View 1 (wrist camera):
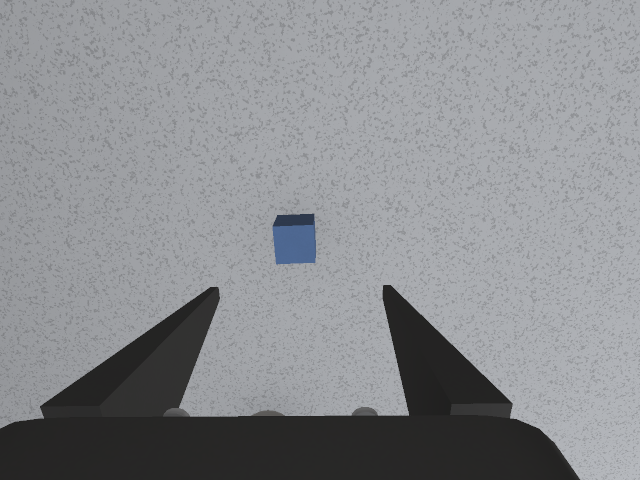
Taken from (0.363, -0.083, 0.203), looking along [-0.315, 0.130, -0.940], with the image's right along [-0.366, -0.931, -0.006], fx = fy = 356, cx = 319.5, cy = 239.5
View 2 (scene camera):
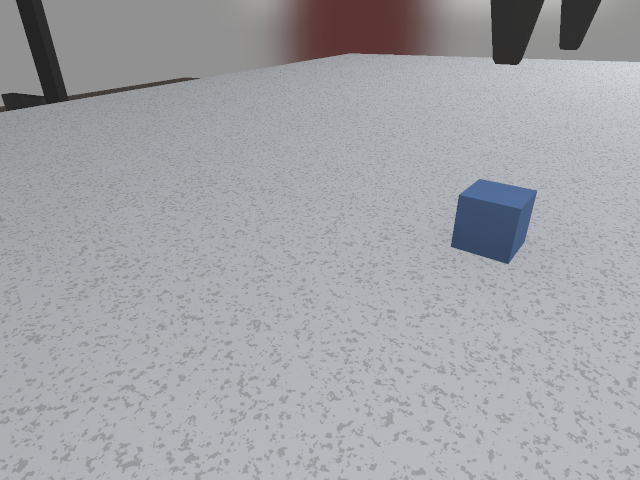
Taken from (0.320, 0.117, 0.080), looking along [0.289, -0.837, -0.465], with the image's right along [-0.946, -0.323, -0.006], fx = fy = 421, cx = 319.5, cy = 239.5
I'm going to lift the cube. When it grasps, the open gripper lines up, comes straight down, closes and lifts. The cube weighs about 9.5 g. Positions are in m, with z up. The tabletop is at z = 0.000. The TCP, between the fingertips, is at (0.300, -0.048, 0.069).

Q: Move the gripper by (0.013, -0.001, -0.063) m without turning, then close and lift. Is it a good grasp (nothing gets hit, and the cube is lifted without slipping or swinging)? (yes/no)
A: yes

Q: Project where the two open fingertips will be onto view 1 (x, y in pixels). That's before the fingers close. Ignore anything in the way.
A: (240, 220) and (359, 219)

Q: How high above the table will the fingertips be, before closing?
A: 0.006 m

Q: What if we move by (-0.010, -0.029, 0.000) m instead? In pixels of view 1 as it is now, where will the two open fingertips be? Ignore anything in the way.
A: (291, 290) and (455, 289)

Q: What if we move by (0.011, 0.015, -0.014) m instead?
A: (187, 269) and (338, 267)

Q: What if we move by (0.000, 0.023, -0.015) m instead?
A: (183, 293) and (330, 292)

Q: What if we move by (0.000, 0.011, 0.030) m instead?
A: (167, 344) and (366, 342)

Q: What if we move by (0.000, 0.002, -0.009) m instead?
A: (221, 283) and (375, 282)

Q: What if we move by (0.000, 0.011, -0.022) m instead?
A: (210, 278) and (353, 277)

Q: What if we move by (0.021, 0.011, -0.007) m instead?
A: (177, 252) and (338, 250)
